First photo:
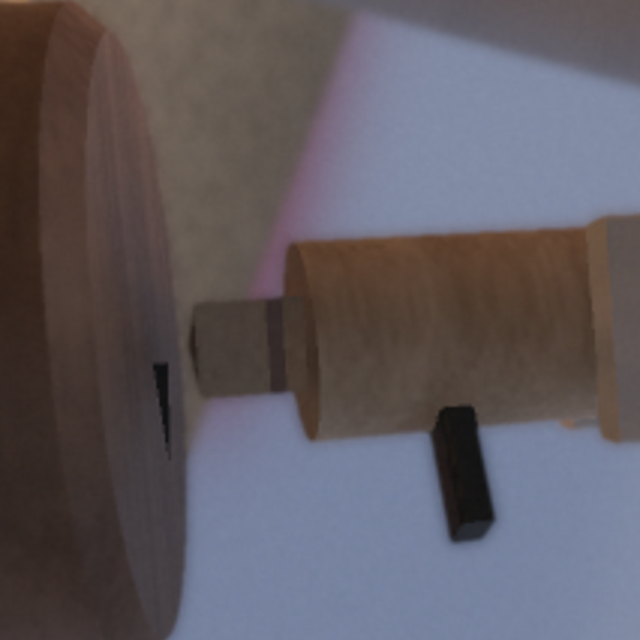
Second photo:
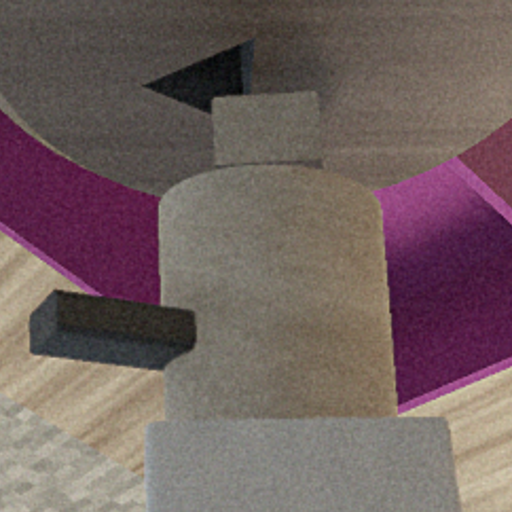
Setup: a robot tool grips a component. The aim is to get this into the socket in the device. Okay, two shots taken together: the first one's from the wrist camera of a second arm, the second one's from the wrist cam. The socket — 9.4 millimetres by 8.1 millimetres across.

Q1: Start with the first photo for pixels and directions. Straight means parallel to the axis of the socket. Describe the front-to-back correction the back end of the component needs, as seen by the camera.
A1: Leaning toward the camera
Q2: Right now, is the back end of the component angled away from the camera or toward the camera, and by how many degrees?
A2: Away from the camera, 12 degrees
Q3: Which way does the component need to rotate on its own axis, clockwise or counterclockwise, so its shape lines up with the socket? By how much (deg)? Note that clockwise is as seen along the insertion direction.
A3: Counterclockwise, 24°
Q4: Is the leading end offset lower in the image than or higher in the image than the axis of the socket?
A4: Higher
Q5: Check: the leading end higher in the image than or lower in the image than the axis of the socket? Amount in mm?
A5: Higher, 4 mm
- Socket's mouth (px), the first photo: [163, 397]
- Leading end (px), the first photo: [193, 349]
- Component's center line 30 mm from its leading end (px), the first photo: [562, 323]
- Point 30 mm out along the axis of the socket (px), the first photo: [552, 365]
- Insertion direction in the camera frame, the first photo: [-0.97, 0.08, -0.22]
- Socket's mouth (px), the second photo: [214, 85]
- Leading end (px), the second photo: [265, 109]
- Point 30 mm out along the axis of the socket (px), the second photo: [241, 445]
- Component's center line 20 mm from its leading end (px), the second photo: [279, 370]
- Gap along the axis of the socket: 2 mm
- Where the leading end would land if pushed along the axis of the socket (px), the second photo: [262, 83]
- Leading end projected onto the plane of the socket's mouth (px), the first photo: [159, 351]
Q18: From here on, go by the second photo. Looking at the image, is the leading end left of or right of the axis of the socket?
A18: Right
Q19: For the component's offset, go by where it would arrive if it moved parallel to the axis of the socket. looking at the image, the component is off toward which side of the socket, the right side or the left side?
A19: the right side
